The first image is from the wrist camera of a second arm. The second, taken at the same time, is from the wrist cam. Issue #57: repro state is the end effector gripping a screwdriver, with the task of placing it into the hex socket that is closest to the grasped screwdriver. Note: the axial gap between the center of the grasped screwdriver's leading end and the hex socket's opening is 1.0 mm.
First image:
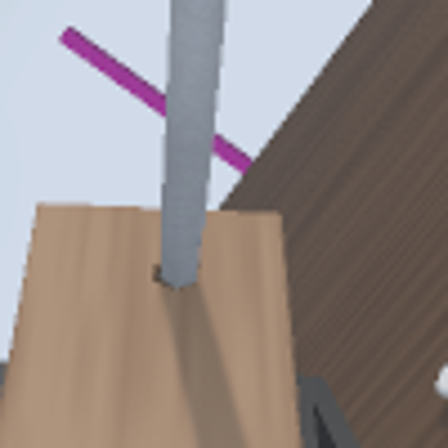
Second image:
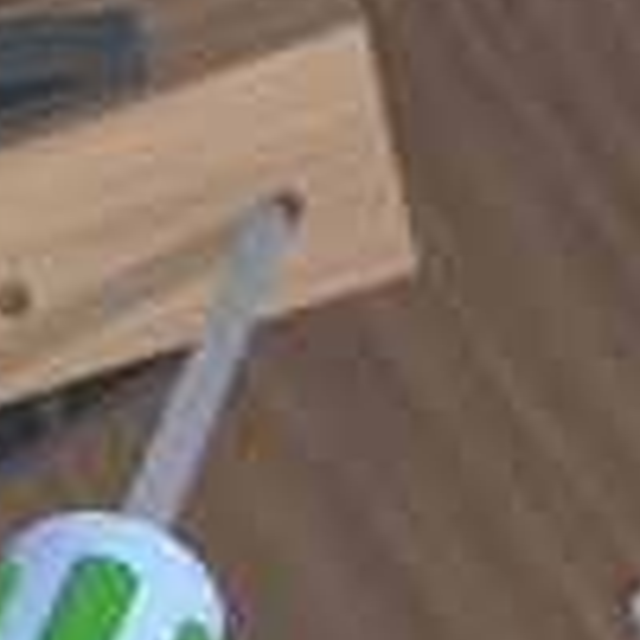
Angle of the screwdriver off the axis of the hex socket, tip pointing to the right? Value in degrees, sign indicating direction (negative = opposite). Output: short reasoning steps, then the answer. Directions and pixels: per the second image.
Tip at (271, 221)
50 mm back along its center line: (170, 461)
If it were straight, that would be at (316, 431)
The difference has a component of 150.1 px to the left
At about 9.9 px/mm, that's 150.1 / 9.9 = 15.2 mm
Its rear end leans asin(15.2 / 50) = 18° that way, so its tip points to the right
Answer: 18

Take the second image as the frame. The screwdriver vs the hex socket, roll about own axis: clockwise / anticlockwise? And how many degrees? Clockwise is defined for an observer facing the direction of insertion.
Unclear from this view: somewhere between 35° clockwise and 1° anticlockwise. I'd look again from closer, or from another side.

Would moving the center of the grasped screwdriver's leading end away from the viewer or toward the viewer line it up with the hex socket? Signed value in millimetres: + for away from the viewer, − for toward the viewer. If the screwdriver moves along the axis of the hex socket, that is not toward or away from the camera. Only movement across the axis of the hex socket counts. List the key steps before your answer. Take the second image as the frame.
The second image: tip at (271, 221), hex socket at (279, 211)
The first image: tip at (179, 273), hex socket at (175, 273)
Let g be the gap along the axis, d the offset away from the second image's camera, and s the offset to the right in the second image
s ≈ -1.2 mm
In the second image it looks 0.8 mm out along the axis: 0.42 g + 0.91 d + 0.01 s = 0.8
In the first image it looks 0.1 mm out along the axis: 0.8 g - 0.01 d + 0.6 s = 0.1
Solving: g = 1.0 mm, d = 0.4 mm
Answer: -0.4

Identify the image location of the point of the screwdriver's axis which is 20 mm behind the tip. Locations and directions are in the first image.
(187, 163)

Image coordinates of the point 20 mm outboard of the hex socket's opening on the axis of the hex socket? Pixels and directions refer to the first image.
(184, 128)

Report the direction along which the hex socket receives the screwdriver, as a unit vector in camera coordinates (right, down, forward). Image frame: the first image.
[-0.03, 0.73, 0.68]

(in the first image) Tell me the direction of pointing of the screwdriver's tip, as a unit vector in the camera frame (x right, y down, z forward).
[-0.01, 0.49, 0.87]

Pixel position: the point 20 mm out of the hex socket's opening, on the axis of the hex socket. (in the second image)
(296, 285)

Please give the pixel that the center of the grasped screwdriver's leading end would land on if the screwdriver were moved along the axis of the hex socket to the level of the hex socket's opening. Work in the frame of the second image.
(270, 217)

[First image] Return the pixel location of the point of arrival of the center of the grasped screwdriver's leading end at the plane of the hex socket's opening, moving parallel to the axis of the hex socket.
(178, 280)

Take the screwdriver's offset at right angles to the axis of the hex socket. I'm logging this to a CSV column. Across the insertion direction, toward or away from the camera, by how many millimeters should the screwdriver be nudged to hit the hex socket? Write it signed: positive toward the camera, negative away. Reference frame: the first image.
-1.3

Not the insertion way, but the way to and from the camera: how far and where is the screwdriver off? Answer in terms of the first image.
1.3 mm too close to the camera
